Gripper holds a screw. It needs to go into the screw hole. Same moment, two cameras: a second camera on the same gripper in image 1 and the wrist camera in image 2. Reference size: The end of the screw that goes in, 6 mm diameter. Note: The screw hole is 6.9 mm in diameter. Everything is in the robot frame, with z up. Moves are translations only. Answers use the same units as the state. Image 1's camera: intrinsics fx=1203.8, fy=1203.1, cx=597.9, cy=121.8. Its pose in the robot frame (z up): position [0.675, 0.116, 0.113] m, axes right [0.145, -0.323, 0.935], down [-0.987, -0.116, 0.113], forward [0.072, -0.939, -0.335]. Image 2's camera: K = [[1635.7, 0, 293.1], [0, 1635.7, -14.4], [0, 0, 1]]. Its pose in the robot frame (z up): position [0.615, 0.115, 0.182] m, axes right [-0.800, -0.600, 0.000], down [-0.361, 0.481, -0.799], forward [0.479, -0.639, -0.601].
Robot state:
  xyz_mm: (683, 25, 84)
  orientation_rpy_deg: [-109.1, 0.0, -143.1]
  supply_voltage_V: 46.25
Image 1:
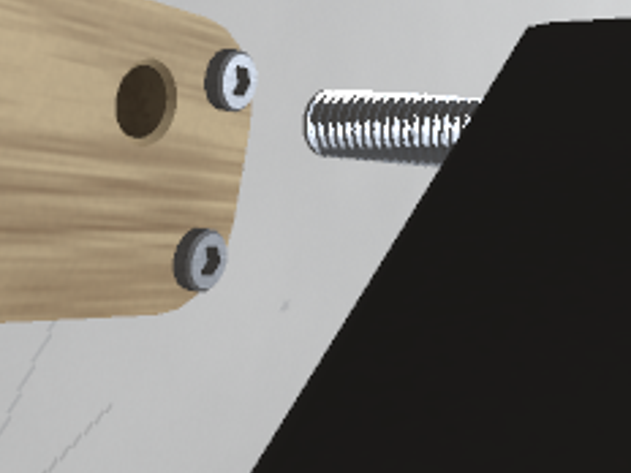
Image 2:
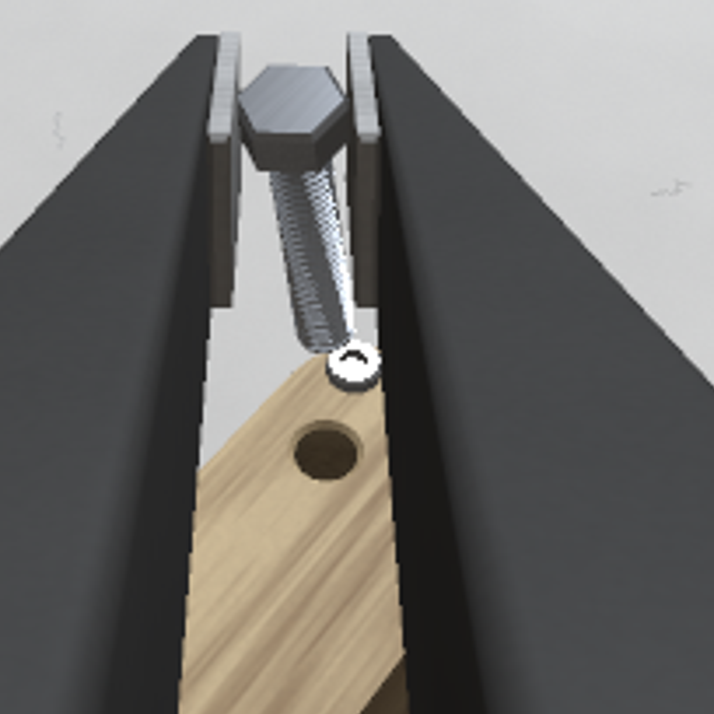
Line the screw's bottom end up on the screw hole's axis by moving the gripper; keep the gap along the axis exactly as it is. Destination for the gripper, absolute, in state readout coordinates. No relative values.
(683, 25, 84)
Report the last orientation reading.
[-109.1, 0.0, -143.1]
